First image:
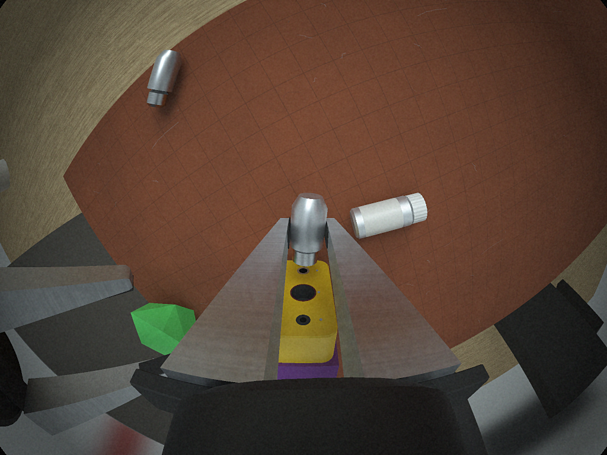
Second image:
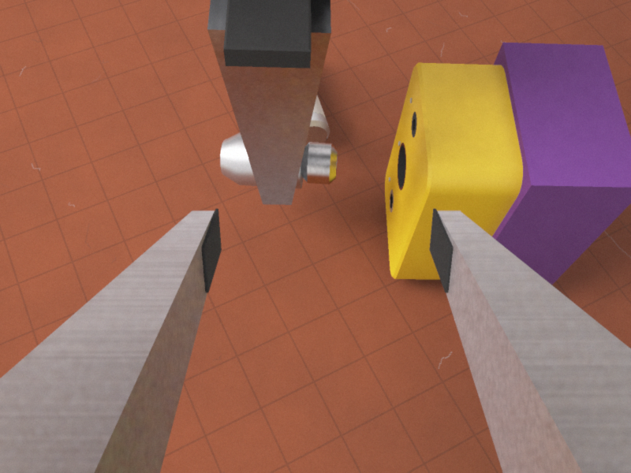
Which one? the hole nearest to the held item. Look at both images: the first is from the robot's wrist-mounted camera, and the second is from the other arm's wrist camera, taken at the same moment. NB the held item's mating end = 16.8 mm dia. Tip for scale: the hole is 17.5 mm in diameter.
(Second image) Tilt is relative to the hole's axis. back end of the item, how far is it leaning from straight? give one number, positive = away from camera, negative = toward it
+5°

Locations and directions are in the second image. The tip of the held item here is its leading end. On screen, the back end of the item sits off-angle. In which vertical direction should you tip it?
Down

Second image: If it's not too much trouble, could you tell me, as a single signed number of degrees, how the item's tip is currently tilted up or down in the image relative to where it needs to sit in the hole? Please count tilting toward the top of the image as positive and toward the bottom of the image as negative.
-2°
